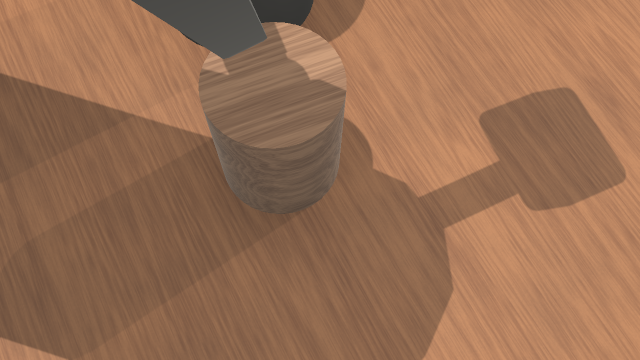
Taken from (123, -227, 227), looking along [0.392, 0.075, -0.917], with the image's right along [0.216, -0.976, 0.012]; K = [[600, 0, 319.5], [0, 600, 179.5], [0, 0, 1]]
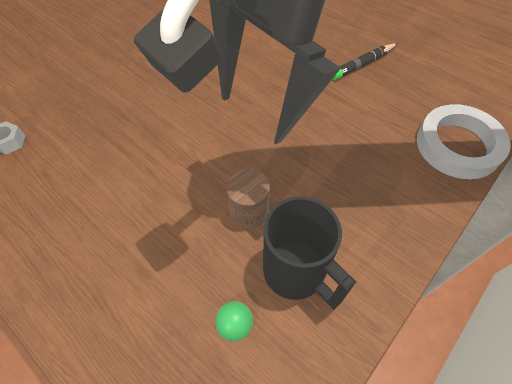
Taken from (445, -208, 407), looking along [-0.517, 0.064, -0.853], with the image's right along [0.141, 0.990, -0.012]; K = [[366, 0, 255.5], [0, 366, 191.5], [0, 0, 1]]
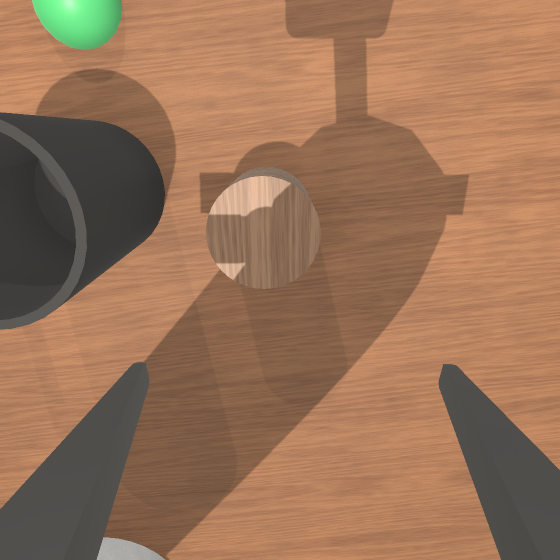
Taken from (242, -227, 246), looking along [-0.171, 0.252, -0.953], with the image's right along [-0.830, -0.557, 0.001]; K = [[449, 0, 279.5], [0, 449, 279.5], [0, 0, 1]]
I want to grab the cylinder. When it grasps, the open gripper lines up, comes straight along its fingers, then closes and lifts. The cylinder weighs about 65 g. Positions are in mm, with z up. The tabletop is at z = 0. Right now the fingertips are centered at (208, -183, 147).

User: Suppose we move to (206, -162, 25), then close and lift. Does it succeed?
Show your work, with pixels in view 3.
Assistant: Open fingertips: (197, 285) and (335, 285)
Their height above the table: 25 mm
Way in: clear.
Between the pads: nothing. They close 6 mm to the side of it.
Answer: No

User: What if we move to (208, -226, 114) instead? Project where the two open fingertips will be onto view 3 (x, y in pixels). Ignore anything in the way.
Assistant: (249, 206) and (496, 208)

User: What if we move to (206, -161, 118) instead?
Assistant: (145, 378) and (370, 379)
